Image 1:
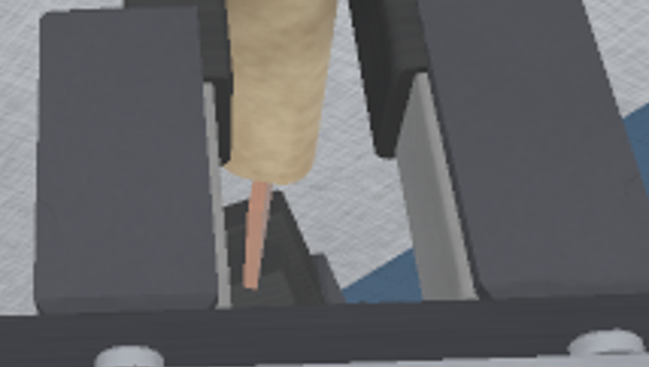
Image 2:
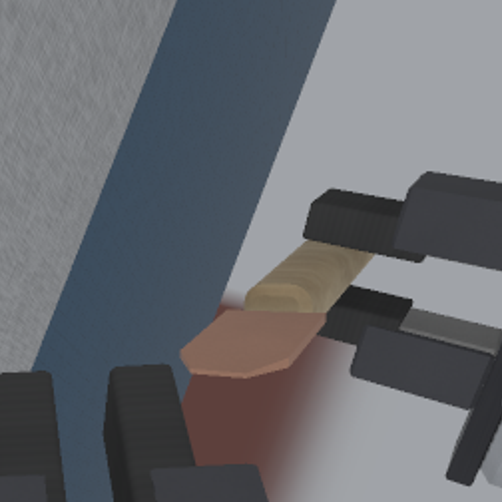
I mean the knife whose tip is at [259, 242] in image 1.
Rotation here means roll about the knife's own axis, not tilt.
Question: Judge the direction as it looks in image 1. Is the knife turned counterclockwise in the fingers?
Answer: No
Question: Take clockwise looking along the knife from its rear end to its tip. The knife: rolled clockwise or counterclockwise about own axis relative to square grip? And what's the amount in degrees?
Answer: 14° clockwise
